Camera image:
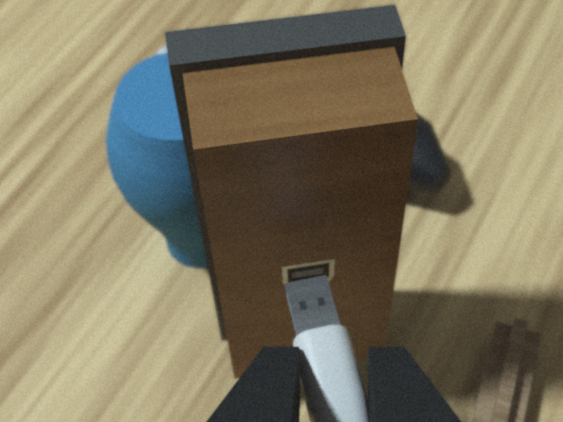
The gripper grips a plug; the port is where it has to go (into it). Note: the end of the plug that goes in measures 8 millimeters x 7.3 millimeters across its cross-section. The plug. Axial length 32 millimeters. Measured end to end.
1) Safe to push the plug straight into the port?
No. Swing the plug's tail end 3° left, pivoting on its tip. Move the plug 1.0 mm right and 7.8 mm farther from the camera. Then push it straight in.
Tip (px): (305, 288)
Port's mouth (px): (308, 276)
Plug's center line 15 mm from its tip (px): (323, 355)
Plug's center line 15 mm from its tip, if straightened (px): (320, 356)
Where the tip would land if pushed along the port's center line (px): (299, 256)
